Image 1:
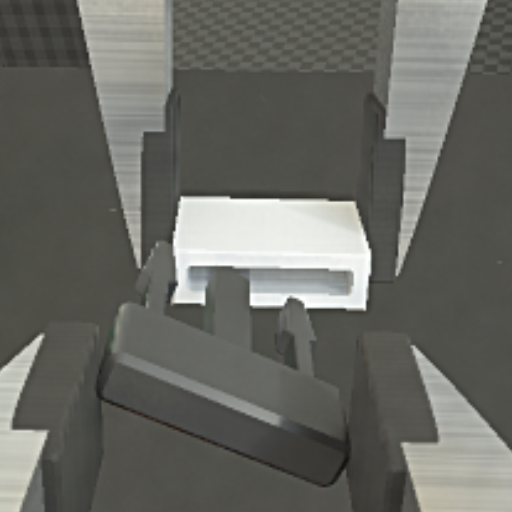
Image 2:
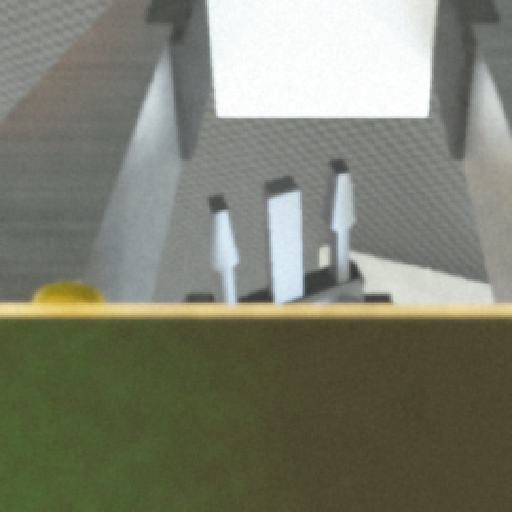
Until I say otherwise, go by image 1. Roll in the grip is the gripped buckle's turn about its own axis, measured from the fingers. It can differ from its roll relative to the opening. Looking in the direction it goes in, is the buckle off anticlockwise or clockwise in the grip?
clockwise
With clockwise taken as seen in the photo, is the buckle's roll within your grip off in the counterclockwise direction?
No
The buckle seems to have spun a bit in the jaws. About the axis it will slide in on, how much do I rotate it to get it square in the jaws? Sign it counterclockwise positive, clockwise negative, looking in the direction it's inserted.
23°
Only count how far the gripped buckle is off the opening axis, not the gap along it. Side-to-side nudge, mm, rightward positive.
7 mm
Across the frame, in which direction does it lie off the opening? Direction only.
left
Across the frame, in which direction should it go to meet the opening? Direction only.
right
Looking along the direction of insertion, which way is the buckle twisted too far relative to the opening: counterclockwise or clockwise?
clockwise
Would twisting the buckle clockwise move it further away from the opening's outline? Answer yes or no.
Yes
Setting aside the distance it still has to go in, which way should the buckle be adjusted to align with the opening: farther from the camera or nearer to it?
Farther
